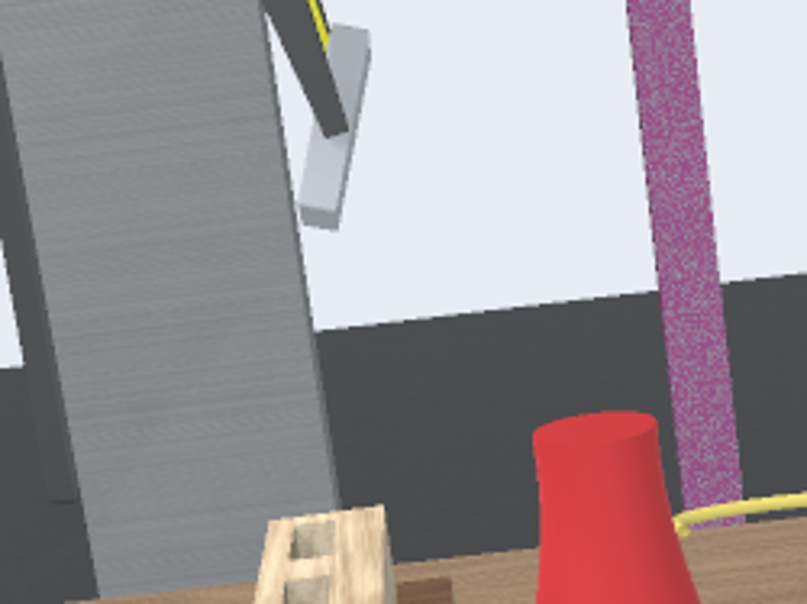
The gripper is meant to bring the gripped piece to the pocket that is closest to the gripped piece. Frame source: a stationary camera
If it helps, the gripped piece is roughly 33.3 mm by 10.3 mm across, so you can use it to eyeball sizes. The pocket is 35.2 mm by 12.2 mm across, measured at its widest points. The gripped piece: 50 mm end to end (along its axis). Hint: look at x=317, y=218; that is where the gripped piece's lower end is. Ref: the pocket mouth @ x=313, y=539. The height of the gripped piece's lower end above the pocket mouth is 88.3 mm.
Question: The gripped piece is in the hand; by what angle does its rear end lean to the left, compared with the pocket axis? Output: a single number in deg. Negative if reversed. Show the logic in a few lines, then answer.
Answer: Bottom at x=317, y=218
30 mm back along its center line: x=338, y=111
If it were straight, that would be at x=301, y=108
The difference has a component of 37.0 px to the right
At about 3.73 px/mm, that's 37.0 / 3.73 = 9.9 mm
Its rear end leans asin(9.9 / 30) = 19° that way, so its bottom points to the left
So: -19

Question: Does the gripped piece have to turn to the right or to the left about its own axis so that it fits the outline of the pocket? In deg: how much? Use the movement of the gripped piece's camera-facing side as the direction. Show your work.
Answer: Across its bottom, its midline runs from x=301, y=215 to x=334, y=222
Matched to the pocket, that would run from x=301, y=215 to x=334, y=222
So it's rolled about 0°
So: 0 degrees

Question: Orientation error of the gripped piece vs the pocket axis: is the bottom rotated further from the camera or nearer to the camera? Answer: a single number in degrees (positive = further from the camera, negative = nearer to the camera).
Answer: -17

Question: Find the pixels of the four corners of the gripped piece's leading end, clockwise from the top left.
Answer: x=299, y=205, x=333, y=212, x=335, y=231, x=303, y=225

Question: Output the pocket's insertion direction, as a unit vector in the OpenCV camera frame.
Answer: [0.12, 0.96, 0.25]

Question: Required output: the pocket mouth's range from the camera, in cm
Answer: 65.4 cm

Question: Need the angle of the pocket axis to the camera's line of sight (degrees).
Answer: 74 degrees

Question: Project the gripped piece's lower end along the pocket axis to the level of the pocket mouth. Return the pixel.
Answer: x=364, y=529
